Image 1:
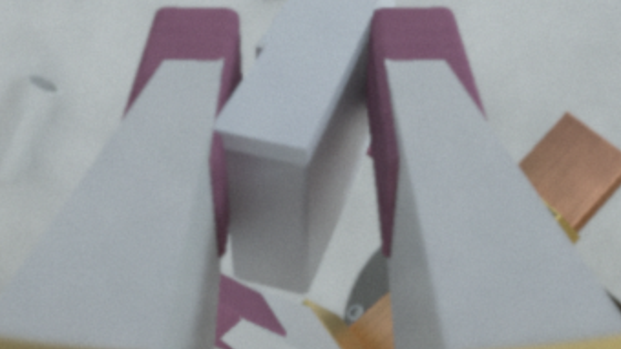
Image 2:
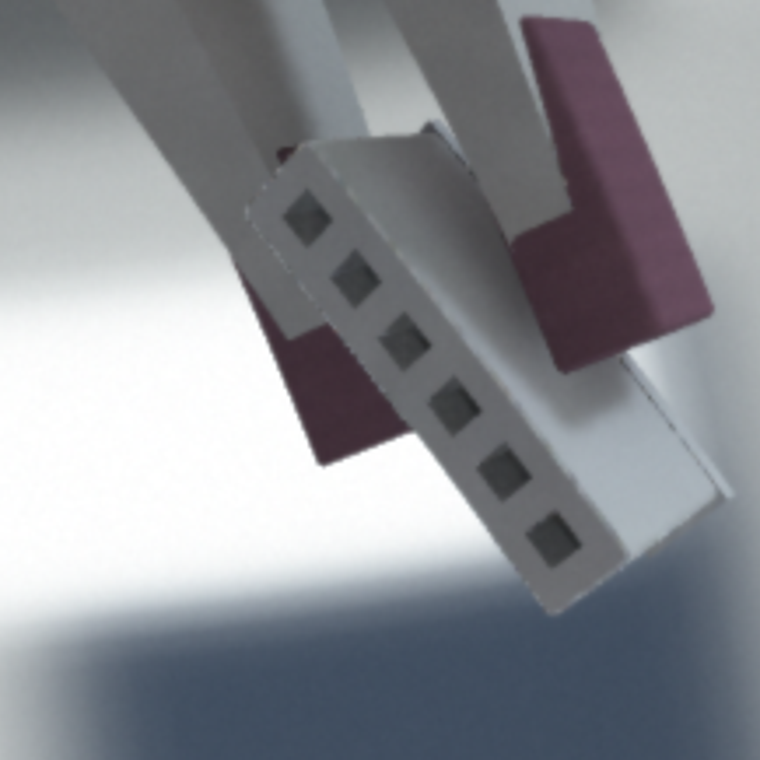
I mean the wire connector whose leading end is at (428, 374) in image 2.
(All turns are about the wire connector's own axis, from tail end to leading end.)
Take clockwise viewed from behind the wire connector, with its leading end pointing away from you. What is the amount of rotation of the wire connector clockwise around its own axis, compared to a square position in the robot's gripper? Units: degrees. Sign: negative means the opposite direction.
+18
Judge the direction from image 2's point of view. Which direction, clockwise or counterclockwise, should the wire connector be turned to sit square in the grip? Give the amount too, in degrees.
Clockwise, 18°
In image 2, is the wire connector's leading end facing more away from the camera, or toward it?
Toward
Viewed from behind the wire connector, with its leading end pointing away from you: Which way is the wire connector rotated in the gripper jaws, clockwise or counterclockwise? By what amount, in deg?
Clockwise, 18°
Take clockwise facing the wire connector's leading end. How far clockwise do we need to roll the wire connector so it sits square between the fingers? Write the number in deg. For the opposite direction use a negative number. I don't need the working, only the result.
+18
